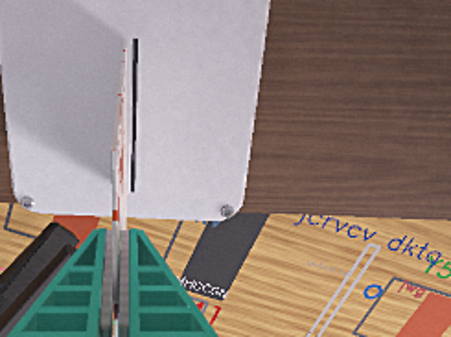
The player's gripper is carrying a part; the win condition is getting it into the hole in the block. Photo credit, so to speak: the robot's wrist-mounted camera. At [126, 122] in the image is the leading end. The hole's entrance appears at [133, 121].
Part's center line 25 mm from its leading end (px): [124, 152]
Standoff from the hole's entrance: 0.13 cm
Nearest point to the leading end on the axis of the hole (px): [133, 122]
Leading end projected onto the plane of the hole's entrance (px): [126, 120]
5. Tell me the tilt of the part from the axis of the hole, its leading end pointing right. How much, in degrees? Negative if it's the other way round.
-2
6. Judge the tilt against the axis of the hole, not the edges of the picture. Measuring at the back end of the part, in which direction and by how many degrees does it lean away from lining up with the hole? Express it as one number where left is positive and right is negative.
-2°
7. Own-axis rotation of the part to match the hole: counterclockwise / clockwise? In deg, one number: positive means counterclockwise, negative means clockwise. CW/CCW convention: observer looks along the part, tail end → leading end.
-1
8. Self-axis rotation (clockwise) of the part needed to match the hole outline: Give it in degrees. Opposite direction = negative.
1
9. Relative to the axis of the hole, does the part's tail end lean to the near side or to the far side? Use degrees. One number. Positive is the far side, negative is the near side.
-3
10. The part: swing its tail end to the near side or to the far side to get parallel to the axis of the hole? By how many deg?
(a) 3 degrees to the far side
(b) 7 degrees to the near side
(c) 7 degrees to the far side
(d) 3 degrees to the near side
a
